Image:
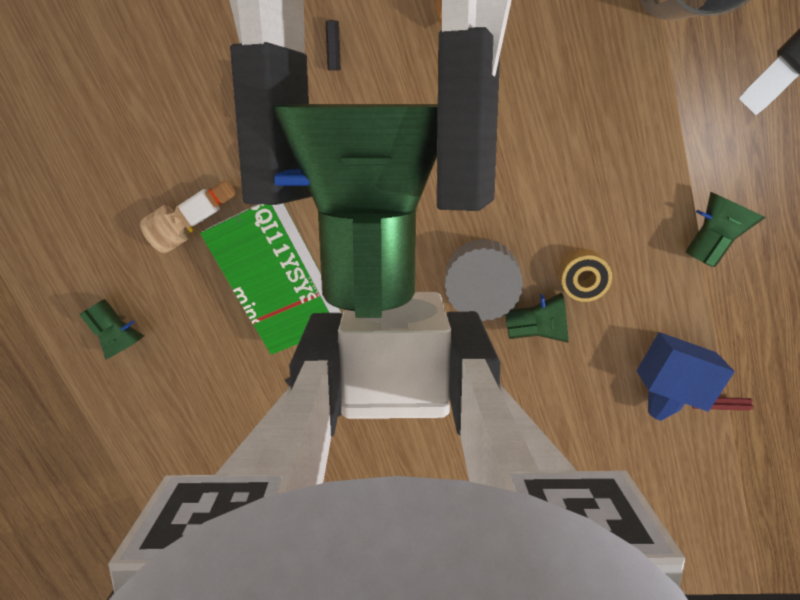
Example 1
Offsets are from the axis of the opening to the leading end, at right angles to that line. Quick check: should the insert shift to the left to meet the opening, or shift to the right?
It should shift to the right.
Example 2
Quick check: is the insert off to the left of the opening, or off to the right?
It's off to the left.
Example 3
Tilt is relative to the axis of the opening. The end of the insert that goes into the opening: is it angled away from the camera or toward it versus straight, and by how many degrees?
Away from the camera, 5°
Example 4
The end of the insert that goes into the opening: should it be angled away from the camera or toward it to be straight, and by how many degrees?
Toward the camera, 5°
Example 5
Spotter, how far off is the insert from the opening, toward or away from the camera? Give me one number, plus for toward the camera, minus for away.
+15.0 mm
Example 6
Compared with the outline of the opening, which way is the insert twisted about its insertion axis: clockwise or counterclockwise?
It's twisted counterclockwise.
